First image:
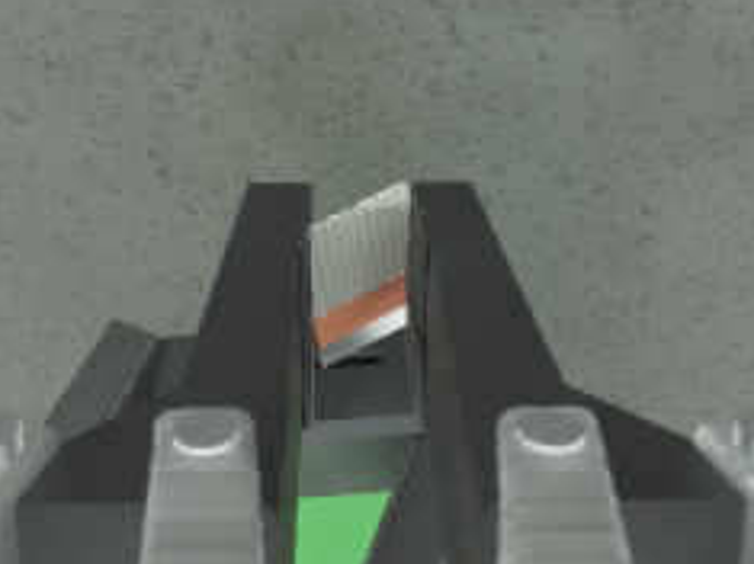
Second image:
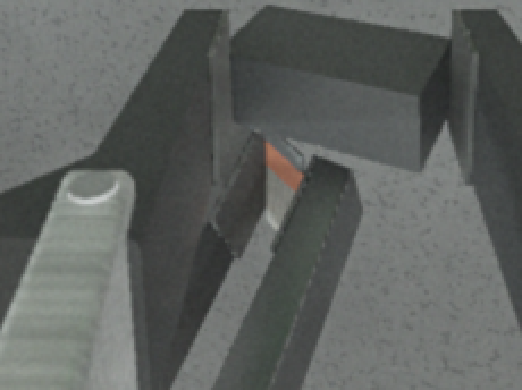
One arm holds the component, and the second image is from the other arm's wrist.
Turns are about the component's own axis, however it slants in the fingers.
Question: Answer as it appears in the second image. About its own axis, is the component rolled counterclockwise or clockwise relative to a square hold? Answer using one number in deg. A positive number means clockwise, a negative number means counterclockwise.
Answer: +27.3
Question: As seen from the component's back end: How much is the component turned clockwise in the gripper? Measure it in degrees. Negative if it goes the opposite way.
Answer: -27.3
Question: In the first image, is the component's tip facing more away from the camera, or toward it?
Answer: Away
